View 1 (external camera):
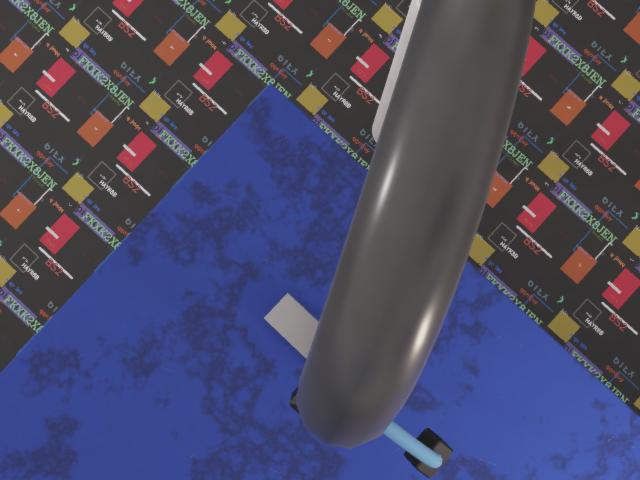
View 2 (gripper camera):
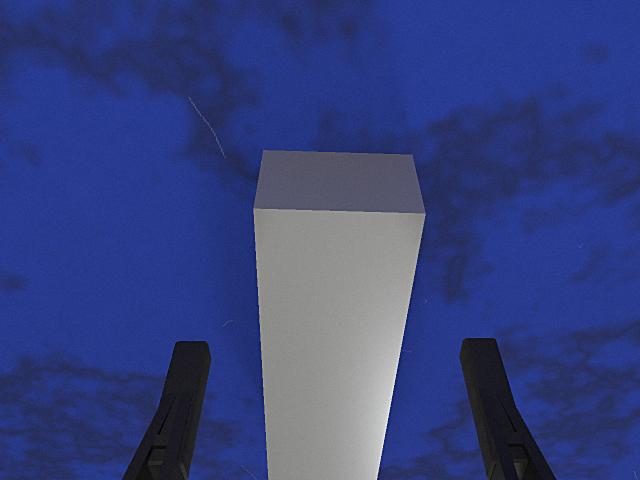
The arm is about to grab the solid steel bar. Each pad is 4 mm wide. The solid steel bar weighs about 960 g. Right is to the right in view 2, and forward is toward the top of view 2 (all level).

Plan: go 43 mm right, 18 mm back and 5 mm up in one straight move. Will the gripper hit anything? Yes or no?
No
